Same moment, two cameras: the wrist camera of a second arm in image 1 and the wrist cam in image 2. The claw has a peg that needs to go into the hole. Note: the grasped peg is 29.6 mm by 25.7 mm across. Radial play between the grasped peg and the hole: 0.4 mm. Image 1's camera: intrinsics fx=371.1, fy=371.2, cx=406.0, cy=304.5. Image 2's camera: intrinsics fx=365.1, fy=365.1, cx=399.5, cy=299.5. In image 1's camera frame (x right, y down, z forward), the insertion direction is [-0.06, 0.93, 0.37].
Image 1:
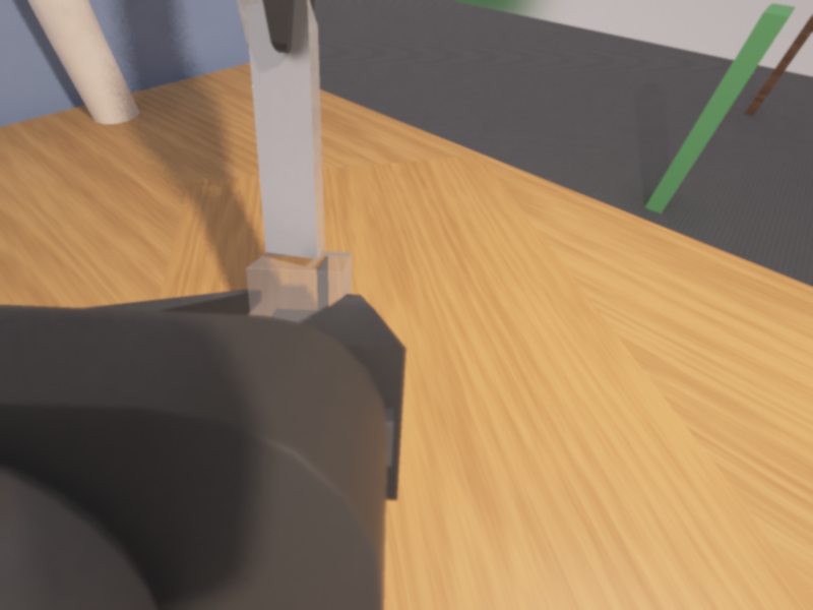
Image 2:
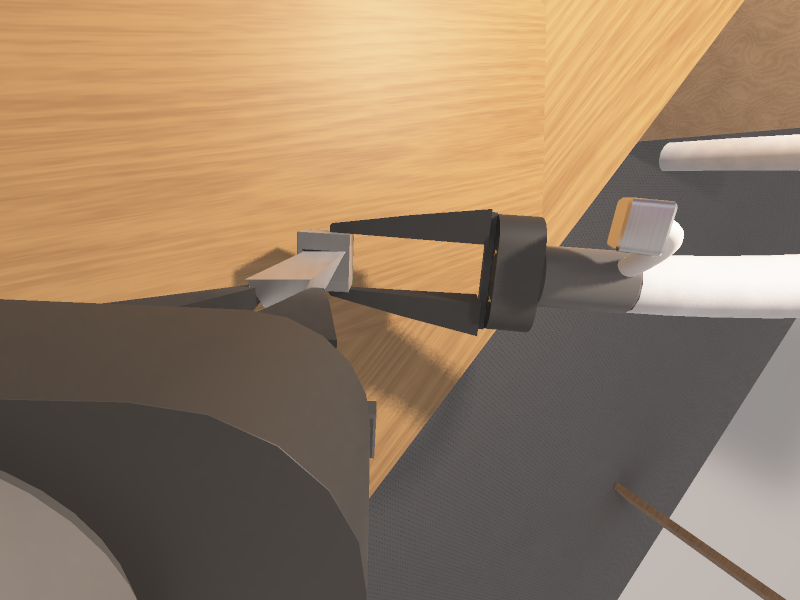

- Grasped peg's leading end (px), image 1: (303, 252)
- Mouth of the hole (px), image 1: (304, 259)
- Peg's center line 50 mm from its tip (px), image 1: (297, 138)
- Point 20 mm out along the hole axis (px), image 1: (302, 217)
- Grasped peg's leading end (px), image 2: (325, 263)
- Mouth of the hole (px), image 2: (323, 262)
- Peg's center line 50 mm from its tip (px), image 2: (306, 277)
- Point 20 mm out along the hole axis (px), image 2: (318, 267)
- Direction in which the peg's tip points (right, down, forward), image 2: [0.02, -0.26, 0.97]
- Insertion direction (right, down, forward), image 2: [-0.04, -0.24, 0.97]
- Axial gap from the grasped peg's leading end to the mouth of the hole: 4 mm
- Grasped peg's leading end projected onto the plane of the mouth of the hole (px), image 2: (326, 262)
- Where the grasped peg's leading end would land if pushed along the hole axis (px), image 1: (303, 260)
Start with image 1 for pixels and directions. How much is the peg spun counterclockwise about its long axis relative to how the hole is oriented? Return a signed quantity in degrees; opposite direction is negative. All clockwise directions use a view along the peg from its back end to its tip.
4
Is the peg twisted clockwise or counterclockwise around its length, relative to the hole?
Counterclockwise
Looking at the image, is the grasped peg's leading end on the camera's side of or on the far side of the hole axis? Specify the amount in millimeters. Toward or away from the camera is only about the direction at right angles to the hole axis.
Camera's side, 2 mm
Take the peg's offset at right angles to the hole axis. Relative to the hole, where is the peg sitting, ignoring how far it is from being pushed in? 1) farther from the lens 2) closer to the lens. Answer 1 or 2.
2
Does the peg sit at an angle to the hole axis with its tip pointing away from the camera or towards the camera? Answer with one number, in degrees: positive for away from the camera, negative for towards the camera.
-4
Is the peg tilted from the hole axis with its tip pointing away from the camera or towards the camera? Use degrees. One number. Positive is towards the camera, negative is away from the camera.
4
